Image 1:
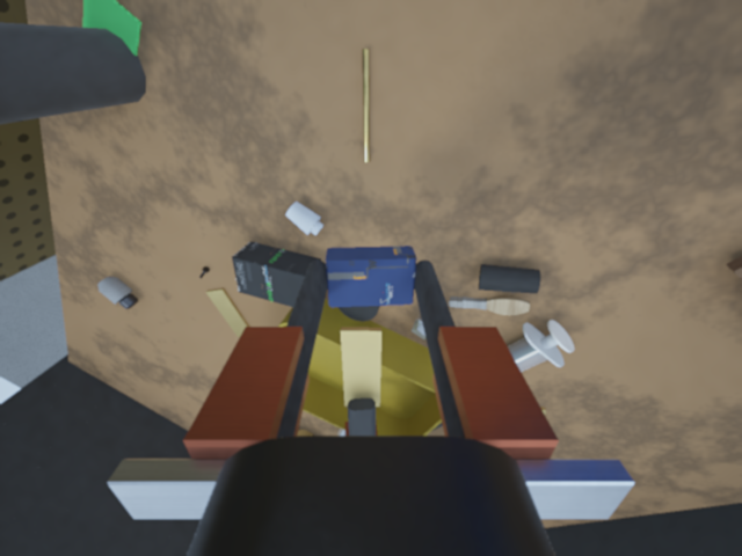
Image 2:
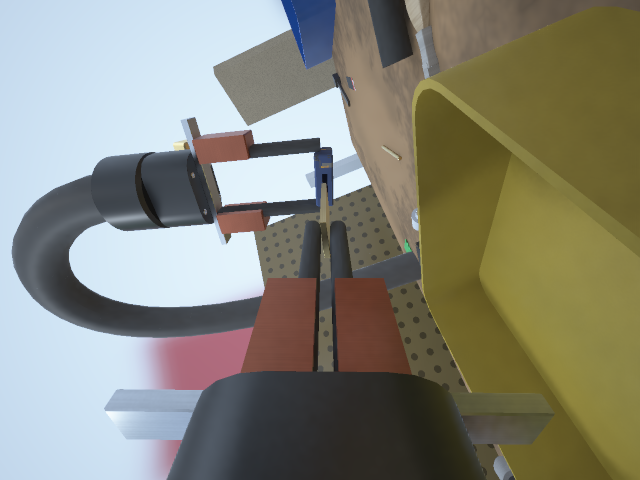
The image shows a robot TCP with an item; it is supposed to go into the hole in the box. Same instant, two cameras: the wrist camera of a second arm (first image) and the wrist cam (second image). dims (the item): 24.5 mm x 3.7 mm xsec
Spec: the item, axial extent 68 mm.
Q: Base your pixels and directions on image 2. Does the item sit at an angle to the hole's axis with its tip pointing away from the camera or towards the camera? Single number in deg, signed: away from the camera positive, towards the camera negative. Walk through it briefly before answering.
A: If it were straight, the item would be seen about 22° from end-on
It's seen about 22° from end-on
Its tail end leans 22 - 22 = 0°
Final answer: 0

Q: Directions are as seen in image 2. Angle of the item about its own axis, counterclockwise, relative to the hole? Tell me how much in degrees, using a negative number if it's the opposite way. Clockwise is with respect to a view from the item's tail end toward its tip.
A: 5

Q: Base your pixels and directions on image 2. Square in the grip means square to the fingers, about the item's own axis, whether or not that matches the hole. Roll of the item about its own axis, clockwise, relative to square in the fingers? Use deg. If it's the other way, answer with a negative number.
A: -6
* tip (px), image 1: [361, 329]
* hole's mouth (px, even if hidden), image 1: [360, 298]
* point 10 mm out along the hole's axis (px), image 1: [360, 313]
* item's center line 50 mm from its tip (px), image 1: [362, 387]
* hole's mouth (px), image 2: [325, 188]
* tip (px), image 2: [325, 197]
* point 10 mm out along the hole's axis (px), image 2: [325, 192]
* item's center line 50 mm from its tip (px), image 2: [325, 226]
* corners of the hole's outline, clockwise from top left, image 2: [321, 174], [327, 173], [328, 202], [323, 202]
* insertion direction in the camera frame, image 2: [0.02, -0.51, 0.86]
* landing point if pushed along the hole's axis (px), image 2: [325, 188]
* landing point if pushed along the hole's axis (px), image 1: [360, 298]

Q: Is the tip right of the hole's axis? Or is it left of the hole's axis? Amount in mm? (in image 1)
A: right, 0.1 mm
